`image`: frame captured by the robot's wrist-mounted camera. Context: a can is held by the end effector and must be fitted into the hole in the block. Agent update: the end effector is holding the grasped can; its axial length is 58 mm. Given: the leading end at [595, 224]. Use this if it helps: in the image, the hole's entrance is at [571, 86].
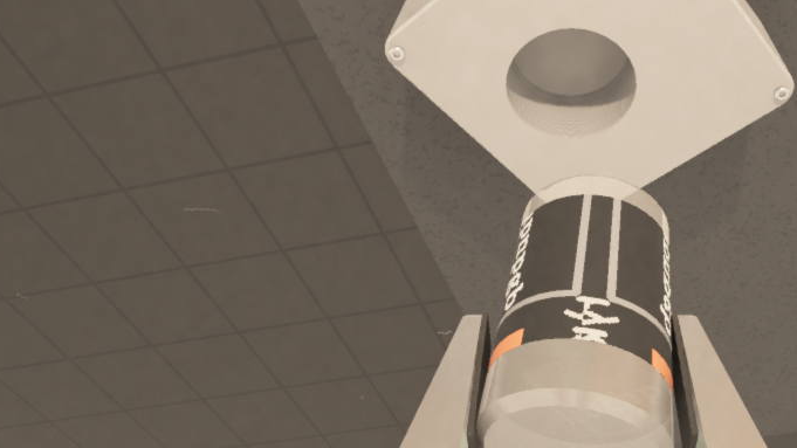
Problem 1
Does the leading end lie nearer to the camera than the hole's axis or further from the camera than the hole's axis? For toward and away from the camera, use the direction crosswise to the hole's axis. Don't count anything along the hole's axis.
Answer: further
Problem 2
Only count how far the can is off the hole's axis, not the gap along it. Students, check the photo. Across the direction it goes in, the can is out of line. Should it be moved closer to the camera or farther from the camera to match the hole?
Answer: Closer
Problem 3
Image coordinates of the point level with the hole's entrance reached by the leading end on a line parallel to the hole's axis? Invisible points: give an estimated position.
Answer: [588, 93]
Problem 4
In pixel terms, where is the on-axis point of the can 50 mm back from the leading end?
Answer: [576, 411]
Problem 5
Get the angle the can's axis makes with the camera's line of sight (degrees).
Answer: 46°
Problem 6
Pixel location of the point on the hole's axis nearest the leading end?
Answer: [572, 217]
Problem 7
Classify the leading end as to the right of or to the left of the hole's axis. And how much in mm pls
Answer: right, 5.7 mm
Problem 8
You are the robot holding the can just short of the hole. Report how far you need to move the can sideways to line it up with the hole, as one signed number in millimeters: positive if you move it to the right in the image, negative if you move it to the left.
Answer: -5.7 mm
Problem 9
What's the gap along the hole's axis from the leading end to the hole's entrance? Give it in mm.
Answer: 62.1 mm
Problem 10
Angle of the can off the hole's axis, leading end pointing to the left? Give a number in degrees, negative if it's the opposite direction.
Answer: -6
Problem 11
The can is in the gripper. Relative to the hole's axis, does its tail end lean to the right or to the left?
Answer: left
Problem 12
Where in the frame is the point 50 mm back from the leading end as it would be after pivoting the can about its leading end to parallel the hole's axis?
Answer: [605, 409]
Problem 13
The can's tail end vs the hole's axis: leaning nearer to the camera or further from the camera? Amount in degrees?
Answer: further, 1°
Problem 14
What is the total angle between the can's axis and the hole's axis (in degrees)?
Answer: 7°
